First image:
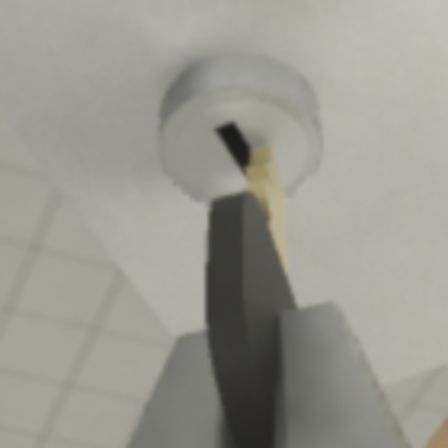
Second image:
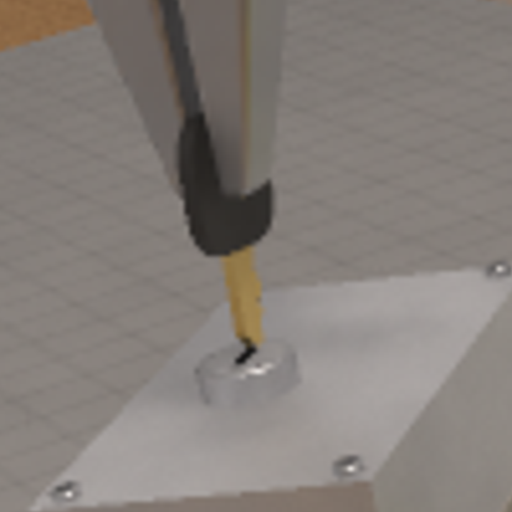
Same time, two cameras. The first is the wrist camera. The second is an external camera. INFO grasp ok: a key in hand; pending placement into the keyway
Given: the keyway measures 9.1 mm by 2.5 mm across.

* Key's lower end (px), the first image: (263, 156)
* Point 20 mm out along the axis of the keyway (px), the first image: (248, 283)
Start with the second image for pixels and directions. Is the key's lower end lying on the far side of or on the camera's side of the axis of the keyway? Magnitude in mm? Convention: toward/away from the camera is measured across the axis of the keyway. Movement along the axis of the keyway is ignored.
Camera's side, 1 mm
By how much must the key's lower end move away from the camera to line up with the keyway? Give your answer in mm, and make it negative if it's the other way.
+1
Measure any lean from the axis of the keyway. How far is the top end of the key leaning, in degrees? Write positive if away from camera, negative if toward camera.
+6°
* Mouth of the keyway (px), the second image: (244, 357)
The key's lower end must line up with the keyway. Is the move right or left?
Left
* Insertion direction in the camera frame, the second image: [0.18, 0.94, 0.28]
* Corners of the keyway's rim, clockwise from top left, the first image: (213, 128), (233, 119), (269, 175), (248, 182)
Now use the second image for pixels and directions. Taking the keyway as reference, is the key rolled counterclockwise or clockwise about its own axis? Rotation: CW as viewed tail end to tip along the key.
Clockwise
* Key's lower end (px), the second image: (255, 345)
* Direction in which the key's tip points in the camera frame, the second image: [0.15, 0.97, 0.18]
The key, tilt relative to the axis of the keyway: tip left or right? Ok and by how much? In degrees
Left, 3°
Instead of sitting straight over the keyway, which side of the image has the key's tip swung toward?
Left
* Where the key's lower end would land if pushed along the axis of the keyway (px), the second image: (257, 356)
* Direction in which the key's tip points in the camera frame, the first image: [-0.02, -0.49, 0.87]
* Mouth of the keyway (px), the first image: (241, 152)
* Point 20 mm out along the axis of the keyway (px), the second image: (221, 254)
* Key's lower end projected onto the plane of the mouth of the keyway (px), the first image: (263, 143)
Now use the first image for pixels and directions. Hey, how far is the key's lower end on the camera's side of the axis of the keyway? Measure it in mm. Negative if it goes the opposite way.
+1
